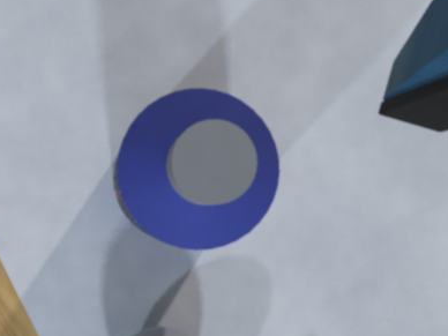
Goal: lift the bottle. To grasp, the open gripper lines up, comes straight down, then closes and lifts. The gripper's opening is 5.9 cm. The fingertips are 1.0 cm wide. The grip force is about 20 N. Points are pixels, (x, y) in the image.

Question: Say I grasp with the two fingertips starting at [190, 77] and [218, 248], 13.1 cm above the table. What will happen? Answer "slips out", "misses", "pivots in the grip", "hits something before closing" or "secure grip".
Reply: secure grip
